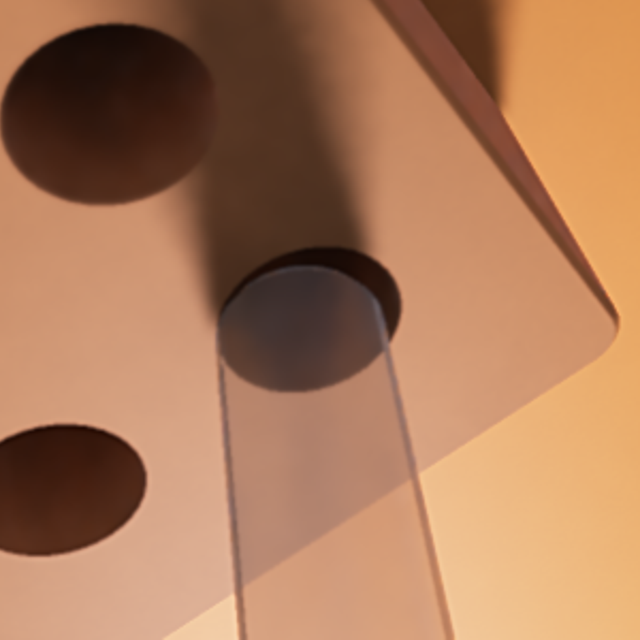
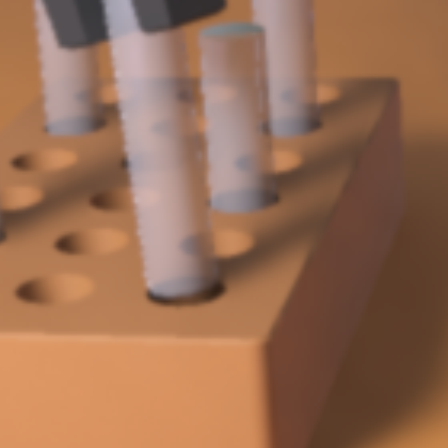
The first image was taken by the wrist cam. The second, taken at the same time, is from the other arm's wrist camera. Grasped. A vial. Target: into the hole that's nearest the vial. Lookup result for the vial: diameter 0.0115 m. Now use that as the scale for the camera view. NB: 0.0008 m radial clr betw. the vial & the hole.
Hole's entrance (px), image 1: (310, 321)
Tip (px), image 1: (299, 325)
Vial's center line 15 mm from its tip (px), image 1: (323, 491)
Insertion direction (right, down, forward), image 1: [-0.26, -0.54, 0.80]
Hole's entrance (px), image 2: (186, 291)
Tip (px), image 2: (183, 285)
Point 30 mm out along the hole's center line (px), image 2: (172, 111)
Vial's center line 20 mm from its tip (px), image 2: (165, 164)
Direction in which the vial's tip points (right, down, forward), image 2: [0.13, 0.96, 0.26]
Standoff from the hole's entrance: 1 mm
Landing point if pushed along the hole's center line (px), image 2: (184, 289)
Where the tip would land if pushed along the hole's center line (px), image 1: (297, 319)

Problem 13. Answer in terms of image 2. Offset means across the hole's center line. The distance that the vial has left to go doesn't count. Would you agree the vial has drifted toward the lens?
No

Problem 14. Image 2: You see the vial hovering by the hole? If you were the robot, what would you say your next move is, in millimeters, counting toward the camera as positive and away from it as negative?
+1 mm

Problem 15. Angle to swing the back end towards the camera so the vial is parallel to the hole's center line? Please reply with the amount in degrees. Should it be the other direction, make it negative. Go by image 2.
4.4

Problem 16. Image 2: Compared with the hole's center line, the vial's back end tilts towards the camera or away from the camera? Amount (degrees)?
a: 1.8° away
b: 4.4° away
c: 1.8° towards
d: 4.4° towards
b

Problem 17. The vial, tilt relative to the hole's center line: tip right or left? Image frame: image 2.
Right
